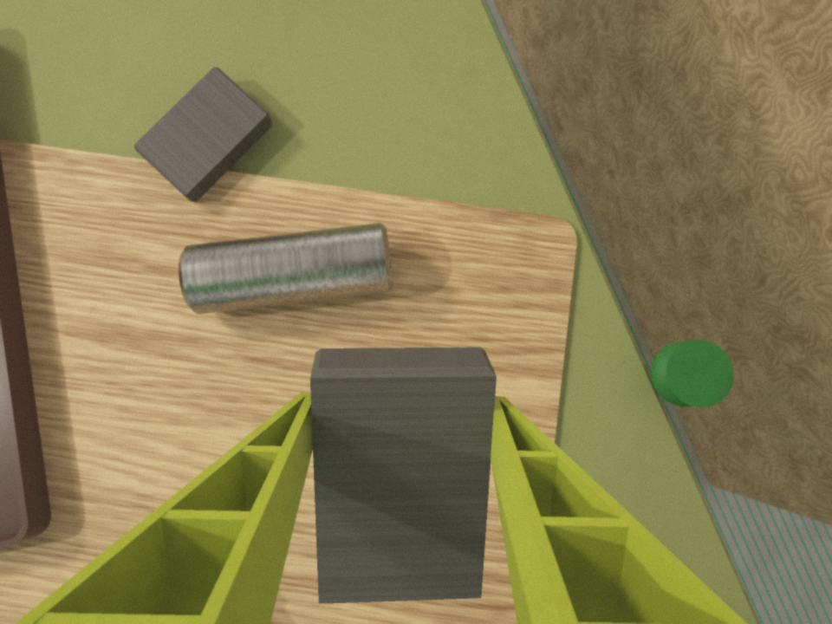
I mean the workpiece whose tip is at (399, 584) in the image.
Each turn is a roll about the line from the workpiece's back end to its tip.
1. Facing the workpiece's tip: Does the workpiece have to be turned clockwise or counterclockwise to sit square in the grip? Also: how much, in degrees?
counterclockwise, 4.0 deg
